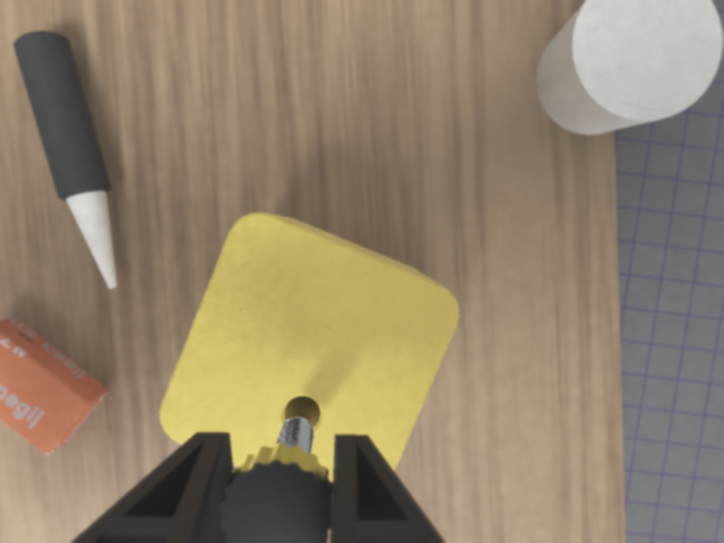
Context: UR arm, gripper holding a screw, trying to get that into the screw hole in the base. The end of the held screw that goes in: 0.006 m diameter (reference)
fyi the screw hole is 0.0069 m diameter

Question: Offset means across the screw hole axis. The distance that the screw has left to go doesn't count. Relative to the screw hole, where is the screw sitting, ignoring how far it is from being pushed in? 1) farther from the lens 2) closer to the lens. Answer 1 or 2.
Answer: 1
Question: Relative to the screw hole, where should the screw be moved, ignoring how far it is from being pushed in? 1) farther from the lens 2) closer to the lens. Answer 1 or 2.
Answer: 2
